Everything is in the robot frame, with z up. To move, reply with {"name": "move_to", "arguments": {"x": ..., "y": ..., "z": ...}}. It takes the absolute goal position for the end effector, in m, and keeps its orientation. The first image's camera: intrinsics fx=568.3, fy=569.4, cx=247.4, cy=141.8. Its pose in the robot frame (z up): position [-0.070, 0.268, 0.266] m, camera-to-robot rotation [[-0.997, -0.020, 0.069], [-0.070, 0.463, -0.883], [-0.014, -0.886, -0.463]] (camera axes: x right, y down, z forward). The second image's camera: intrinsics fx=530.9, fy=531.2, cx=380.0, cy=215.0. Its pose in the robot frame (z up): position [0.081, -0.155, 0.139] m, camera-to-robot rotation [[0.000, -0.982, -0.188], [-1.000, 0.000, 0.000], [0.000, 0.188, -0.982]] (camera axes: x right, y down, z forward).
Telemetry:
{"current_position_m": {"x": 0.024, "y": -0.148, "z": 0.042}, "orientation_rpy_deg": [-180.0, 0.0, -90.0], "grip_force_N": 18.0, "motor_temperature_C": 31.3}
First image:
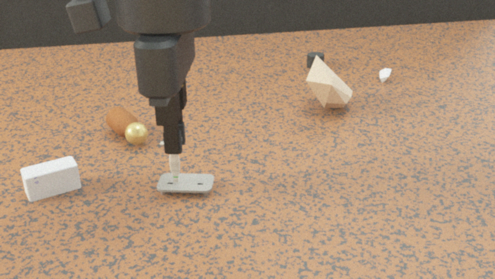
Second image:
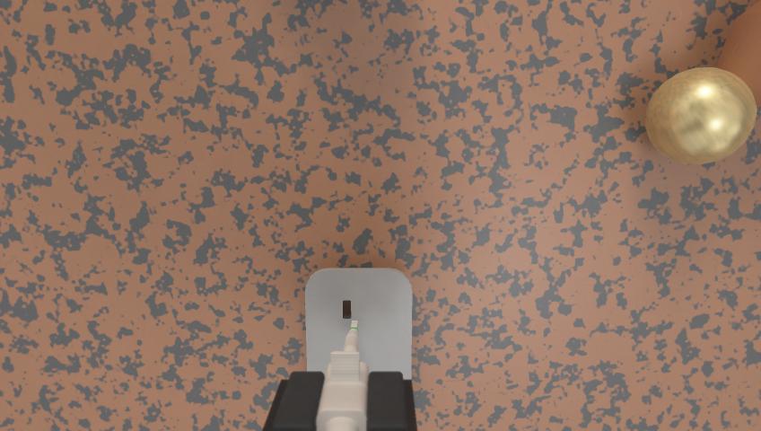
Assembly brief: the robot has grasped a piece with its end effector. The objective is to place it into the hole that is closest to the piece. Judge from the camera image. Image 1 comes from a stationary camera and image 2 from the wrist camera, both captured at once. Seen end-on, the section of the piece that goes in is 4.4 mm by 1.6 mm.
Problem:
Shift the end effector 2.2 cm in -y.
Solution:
{"name": "move_to", "arguments": {"x": 0.024, "y": -0.170, "z": 0.042}}
